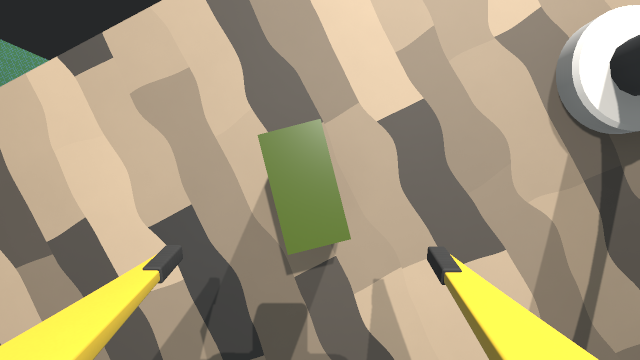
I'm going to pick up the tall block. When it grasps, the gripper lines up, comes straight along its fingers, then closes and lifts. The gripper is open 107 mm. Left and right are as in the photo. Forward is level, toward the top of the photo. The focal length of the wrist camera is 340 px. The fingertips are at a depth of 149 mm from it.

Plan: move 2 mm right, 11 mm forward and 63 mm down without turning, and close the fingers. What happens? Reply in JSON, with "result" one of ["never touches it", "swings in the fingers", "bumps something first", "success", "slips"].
{"result": "success"}

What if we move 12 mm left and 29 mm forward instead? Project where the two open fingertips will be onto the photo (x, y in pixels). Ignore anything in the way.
(156, 185) and (399, 185)

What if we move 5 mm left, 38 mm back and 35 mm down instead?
(201, 308) and (398, 310)

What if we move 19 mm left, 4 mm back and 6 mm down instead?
(146, 258) and (380, 259)

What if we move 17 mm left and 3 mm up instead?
(140, 253) and (387, 254)

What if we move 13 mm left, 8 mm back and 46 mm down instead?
(193, 249) and (379, 250)

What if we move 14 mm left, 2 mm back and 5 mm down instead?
(158, 253) and (393, 254)

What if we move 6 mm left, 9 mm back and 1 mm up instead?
(168, 274) and (414, 275)

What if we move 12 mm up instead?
(170, 258) and (435, 259)
